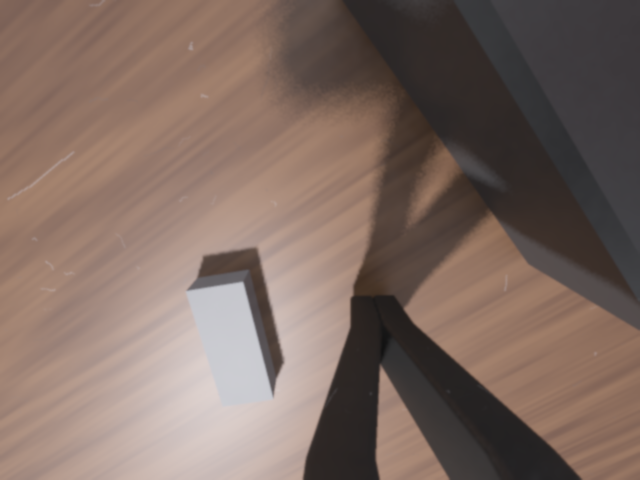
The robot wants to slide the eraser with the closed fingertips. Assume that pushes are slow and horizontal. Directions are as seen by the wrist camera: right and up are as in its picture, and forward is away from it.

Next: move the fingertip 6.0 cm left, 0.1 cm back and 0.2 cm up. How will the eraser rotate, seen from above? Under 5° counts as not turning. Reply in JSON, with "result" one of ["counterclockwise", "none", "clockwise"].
{"result": "counterclockwise"}

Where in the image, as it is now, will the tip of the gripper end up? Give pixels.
(218, 312)

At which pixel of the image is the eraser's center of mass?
(235, 339)

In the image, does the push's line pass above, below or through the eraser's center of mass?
Above it
